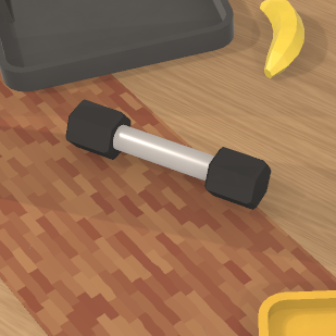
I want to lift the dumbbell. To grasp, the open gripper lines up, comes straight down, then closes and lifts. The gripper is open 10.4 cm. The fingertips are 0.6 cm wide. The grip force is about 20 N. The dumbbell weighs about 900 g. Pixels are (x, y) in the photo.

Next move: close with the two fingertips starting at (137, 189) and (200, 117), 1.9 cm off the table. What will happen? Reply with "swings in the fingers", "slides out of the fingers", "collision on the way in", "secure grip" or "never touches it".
secure grip
